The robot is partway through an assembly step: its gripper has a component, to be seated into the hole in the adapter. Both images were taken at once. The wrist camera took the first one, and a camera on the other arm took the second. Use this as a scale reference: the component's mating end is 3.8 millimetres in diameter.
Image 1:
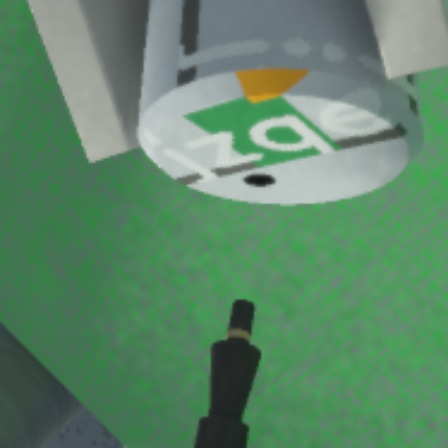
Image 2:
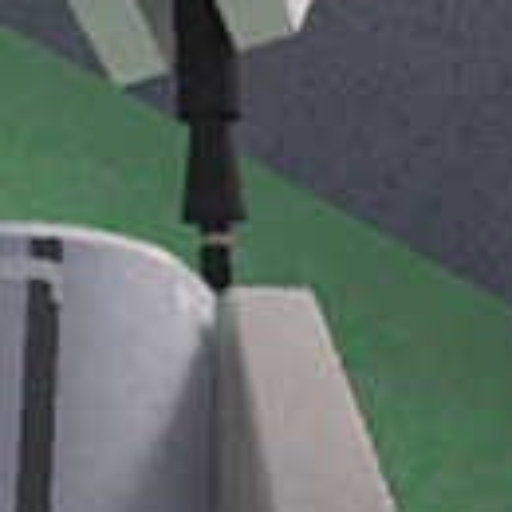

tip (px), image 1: (243, 304)
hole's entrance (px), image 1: (259, 180)
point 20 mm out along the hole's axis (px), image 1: (255, 329)
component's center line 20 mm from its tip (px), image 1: (225, 417)
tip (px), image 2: (216, 291)
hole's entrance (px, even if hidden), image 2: (87, 306)
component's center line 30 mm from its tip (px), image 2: (206, 51)
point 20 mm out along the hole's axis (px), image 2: (92, 128)
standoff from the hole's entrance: 10.5 mm
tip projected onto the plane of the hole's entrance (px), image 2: (217, 374)
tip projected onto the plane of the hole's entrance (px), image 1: (246, 244)
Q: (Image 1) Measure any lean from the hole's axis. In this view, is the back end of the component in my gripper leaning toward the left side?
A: Yes
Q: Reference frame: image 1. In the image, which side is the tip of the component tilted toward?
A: Right
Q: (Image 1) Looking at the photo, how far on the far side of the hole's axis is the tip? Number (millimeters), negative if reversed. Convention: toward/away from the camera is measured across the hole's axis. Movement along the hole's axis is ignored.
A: +28.1
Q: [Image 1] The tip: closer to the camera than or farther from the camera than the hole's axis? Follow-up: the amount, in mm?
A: farther, 28.1 mm
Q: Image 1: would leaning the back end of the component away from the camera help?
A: yes
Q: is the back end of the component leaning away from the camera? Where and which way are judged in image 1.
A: no
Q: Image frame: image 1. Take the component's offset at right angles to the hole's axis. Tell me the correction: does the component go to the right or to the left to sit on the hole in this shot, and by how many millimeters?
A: To the right, 1.7 millimeters
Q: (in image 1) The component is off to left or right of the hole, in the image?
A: Left
